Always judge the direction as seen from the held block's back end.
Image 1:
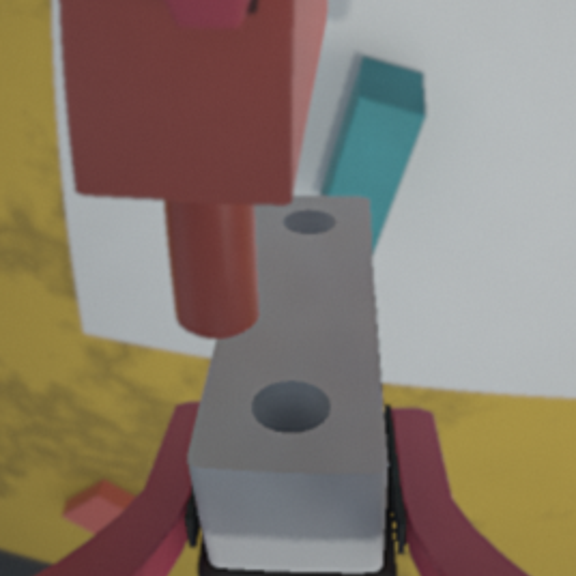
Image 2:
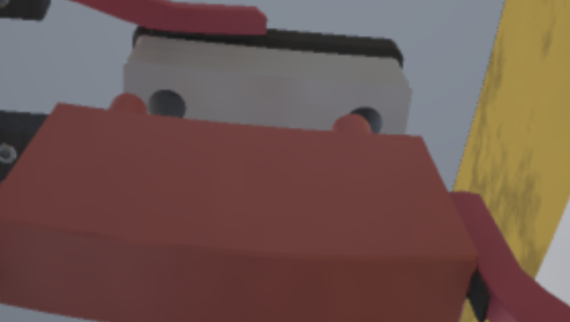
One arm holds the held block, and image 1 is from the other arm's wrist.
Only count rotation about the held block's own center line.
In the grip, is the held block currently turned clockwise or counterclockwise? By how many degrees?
4.5° clockwise
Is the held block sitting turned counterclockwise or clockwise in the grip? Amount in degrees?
4.5° clockwise
